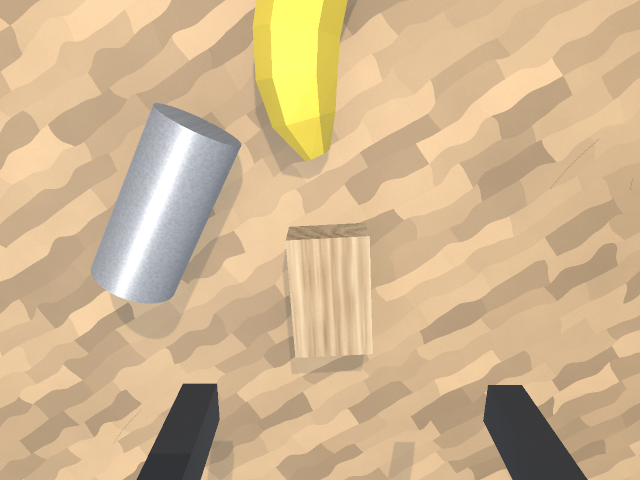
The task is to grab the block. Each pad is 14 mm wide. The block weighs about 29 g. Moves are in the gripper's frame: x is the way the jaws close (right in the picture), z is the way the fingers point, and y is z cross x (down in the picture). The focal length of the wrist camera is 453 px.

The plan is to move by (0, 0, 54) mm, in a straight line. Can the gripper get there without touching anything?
Yes
